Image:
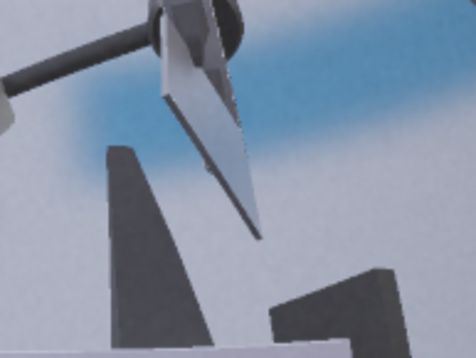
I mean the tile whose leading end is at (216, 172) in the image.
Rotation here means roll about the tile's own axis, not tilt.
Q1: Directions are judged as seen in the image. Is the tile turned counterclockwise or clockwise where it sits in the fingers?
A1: counterclockwise
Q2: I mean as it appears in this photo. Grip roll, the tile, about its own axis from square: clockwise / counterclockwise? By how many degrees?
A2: 17.4 degrees counterclockwise
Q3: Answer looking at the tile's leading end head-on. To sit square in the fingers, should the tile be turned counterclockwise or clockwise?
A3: clockwise
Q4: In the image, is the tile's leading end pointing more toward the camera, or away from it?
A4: toward
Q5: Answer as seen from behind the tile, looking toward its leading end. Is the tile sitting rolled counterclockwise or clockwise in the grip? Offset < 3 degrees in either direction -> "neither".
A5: clockwise
